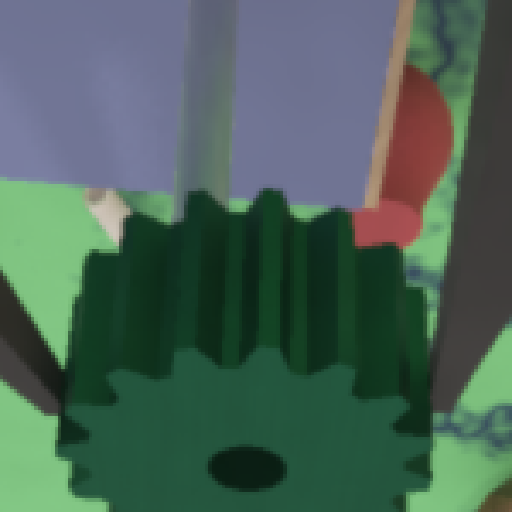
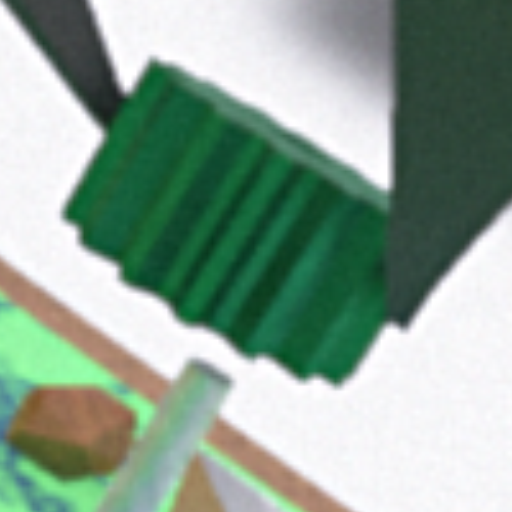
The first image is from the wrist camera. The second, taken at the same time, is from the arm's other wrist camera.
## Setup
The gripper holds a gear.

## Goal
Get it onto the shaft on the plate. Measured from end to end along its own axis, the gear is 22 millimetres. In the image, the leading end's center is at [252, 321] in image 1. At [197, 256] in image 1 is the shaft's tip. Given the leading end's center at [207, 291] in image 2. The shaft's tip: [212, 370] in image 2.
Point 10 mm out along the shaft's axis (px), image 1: [193, 319]
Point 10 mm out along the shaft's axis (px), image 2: [253, 303]
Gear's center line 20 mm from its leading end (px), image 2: [290, 157]
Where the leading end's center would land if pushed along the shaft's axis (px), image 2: [179, 338]
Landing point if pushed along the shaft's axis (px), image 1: [254, 277]
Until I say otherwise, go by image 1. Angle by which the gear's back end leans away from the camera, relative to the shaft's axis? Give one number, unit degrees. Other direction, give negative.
0
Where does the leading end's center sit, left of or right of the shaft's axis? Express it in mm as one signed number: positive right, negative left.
7.2
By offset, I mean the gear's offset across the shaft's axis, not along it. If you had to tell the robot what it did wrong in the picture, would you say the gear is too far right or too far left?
I'd say it's too far right.
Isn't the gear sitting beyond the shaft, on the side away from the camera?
Yes
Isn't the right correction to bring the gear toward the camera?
Yes
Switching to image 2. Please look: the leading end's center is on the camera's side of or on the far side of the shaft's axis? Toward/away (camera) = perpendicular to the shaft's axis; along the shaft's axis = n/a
Far side
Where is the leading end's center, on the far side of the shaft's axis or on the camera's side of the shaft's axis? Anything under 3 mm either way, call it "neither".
Far side
